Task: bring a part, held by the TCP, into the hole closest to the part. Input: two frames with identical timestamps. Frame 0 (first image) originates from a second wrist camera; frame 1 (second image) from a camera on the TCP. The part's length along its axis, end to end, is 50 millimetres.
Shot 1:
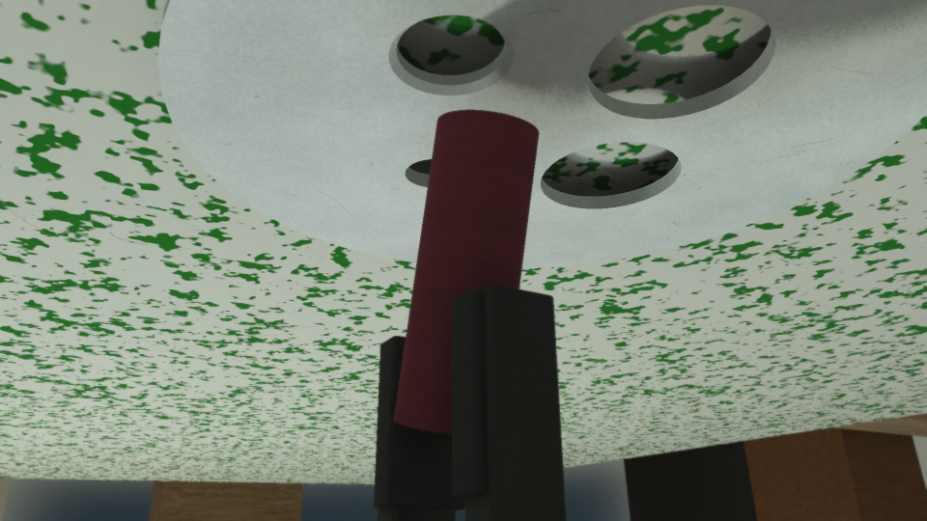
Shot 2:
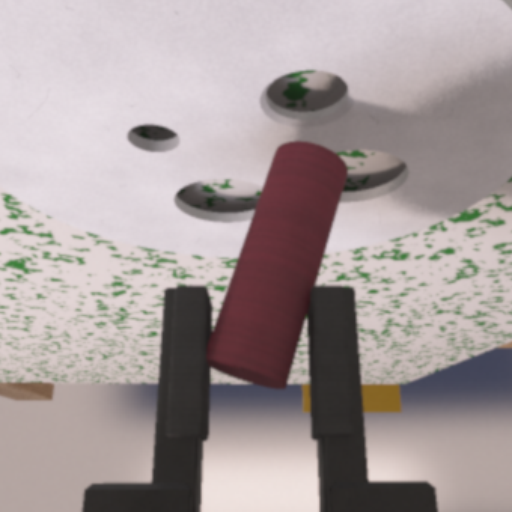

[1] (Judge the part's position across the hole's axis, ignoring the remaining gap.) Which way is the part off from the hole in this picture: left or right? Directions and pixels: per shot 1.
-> right
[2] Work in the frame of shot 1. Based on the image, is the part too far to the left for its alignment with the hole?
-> No
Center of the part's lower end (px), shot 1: [488, 128]
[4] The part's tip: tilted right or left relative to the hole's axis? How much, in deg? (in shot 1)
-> Right, 10 degrees
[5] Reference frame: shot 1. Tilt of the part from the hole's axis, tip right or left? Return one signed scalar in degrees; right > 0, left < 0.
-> 10
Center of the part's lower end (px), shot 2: [310, 163]
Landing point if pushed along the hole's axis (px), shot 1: [484, 65]
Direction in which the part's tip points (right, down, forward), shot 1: [0.13, -0.98, 0.12]
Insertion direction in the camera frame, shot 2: [-0.01, -0.93, 0.36]
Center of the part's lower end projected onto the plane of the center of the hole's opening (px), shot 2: [309, 116]
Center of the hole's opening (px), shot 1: [451, 58]
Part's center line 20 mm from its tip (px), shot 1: [472, 244]
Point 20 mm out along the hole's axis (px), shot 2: [310, 179]
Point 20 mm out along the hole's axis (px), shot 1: [454, 160]
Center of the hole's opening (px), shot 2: [307, 101]
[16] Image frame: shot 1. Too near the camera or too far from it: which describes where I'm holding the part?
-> Too far from it.
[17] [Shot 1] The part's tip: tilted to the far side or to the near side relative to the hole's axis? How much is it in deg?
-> Near side, 15 degrees
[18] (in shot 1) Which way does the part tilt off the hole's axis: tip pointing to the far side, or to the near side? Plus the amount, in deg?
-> Near side, 15 degrees
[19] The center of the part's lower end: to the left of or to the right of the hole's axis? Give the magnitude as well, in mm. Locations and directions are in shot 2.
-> Right, 0.3 mm
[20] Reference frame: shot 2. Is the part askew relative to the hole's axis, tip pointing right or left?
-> Right
